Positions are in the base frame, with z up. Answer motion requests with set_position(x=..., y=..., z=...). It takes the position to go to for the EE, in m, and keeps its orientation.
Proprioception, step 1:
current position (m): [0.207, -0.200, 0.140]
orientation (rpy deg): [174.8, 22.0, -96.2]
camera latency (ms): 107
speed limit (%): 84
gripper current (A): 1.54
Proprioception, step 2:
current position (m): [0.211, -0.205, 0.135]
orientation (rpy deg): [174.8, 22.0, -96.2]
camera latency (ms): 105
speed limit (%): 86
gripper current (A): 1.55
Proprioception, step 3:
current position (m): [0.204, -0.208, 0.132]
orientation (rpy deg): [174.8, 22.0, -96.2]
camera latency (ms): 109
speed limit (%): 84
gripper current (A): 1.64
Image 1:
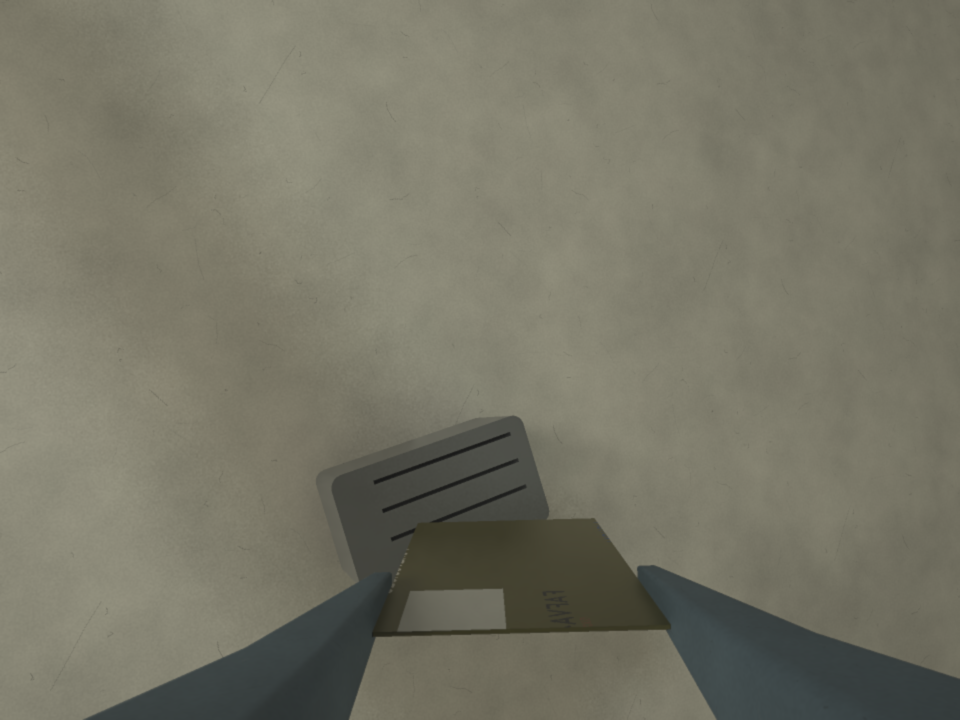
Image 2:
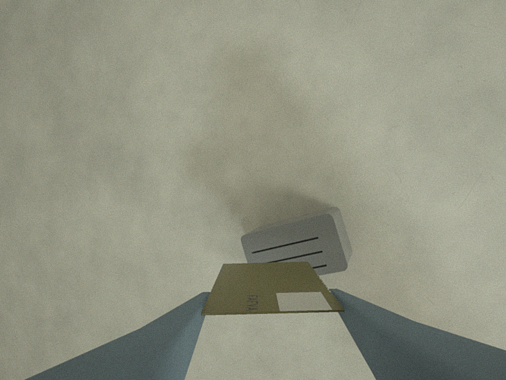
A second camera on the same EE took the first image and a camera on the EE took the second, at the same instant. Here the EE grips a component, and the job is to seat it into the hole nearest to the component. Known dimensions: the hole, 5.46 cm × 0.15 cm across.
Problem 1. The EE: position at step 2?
[0.211, -0.205, 0.135]
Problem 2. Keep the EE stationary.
set_position(x=0.204, y=-0.208, z=0.132)
